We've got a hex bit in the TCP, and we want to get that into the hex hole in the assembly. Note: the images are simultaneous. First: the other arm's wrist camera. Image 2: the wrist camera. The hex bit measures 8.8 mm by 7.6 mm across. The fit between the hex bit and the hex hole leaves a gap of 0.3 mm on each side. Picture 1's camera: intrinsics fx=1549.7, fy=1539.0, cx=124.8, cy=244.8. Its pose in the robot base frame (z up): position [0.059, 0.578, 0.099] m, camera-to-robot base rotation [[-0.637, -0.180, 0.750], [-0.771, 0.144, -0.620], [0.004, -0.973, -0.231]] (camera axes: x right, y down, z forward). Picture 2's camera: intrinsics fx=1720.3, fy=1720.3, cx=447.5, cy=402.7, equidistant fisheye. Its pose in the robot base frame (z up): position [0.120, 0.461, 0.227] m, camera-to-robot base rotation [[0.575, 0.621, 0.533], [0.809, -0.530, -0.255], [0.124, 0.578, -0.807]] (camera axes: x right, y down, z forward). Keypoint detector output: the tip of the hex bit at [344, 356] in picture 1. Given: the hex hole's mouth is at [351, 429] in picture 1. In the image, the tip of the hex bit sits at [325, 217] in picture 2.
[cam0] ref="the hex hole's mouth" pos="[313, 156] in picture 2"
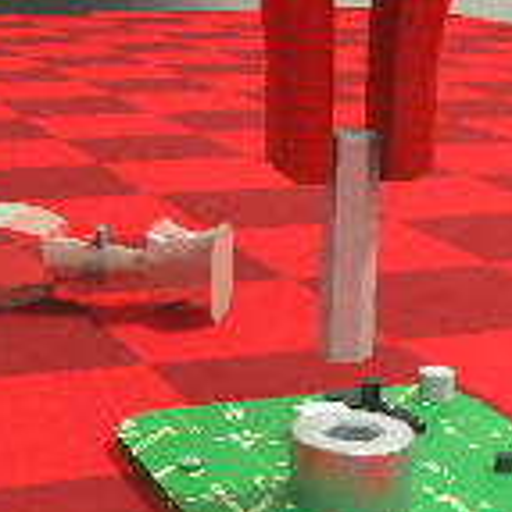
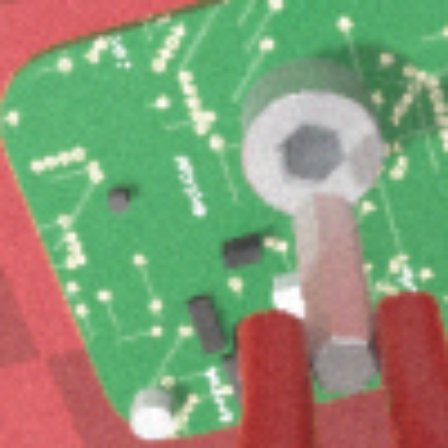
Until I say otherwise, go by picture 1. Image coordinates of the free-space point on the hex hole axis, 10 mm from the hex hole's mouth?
[353, 369]
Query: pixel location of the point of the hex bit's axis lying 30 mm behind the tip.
[351, 170]
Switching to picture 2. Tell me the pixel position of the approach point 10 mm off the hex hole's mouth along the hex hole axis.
[317, 190]
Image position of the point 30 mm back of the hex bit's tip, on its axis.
[341, 339]
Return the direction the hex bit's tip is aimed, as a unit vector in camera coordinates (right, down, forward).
[-0.12, -0.58, 0.81]
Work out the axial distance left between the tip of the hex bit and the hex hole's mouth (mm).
11.0 mm
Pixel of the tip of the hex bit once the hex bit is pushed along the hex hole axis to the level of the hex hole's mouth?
[320, 179]
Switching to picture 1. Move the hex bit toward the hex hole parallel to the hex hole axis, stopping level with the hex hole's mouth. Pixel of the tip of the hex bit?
[341, 422]
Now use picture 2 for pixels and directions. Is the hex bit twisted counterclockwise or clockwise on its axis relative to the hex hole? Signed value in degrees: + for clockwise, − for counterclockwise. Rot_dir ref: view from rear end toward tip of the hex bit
-6.4
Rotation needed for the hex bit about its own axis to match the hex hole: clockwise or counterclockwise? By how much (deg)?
clockwise, 6.4°
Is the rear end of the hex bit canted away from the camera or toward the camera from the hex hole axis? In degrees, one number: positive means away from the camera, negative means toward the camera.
0.0
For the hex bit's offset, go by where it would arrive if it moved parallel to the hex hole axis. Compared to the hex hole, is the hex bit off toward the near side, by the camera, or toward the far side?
Toward the far side, 3.7 mm.
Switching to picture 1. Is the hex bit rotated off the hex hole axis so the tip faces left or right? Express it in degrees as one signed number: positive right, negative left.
0.0
